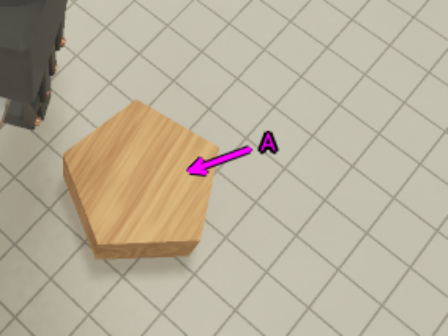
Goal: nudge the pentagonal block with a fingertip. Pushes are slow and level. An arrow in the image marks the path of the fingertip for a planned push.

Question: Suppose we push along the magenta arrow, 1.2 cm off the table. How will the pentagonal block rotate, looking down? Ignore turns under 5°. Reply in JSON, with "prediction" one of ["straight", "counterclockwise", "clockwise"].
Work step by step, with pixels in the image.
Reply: The push goes from (248, 149) to (191, 170).
In the image, it goes mostly left.
The center of mass is at (140, 186).
The push's line passes through the center of mass.
Pushing left, through the center of mass, slides it with almost no turn.
Answer: {"prediction": "straight"}
